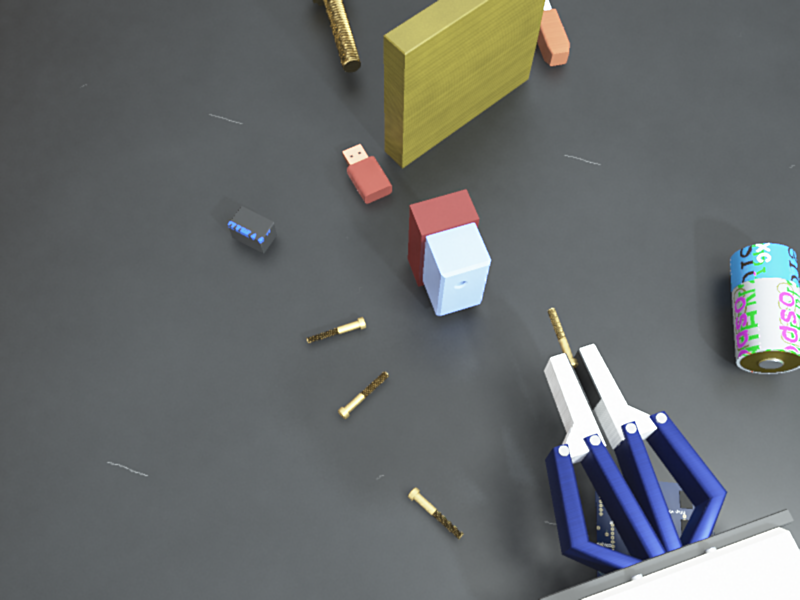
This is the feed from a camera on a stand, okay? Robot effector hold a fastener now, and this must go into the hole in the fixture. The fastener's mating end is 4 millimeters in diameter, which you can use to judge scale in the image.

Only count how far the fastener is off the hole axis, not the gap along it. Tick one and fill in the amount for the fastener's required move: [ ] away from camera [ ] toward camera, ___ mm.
Toward camera, 12 mm
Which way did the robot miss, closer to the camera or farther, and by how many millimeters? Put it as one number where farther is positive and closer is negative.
+12 mm
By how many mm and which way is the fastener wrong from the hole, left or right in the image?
36 mm right
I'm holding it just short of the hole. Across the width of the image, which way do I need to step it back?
To the left.
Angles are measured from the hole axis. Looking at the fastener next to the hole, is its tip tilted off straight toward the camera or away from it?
Its tip is tilted off away from the camera.
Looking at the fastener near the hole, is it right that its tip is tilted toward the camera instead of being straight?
No
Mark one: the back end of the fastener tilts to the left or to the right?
left
